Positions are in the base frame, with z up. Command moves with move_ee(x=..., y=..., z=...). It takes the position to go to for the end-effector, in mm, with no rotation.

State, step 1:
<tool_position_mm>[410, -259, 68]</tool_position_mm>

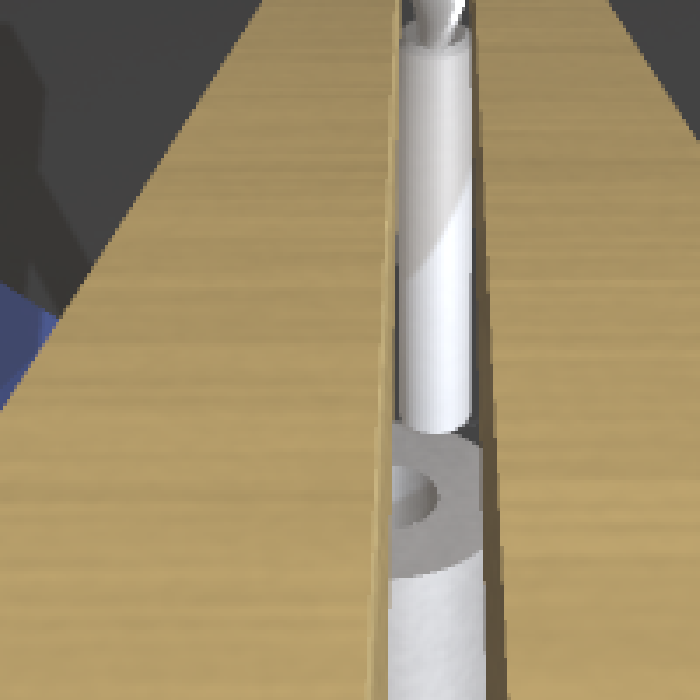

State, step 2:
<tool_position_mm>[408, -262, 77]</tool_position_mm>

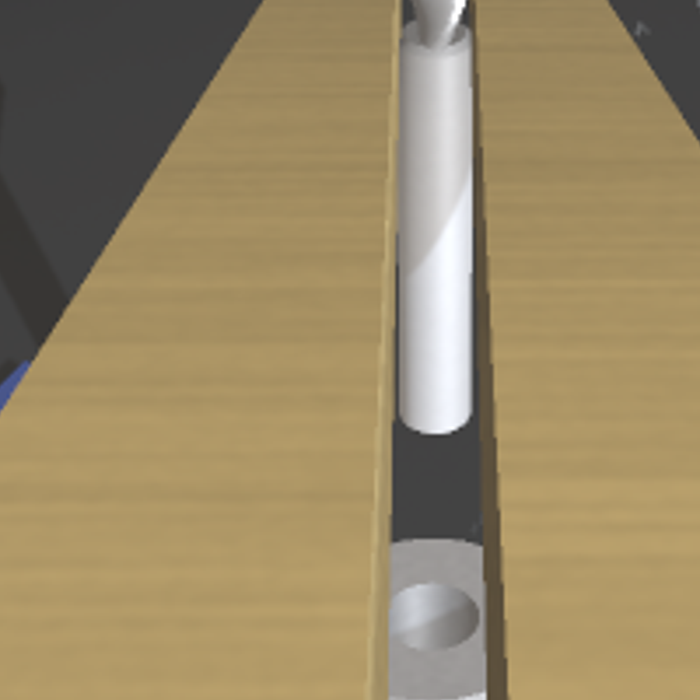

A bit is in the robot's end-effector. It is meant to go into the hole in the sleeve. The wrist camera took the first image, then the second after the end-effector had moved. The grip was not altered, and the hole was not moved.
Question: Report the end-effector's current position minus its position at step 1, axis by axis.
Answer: [-2, -3, 9]
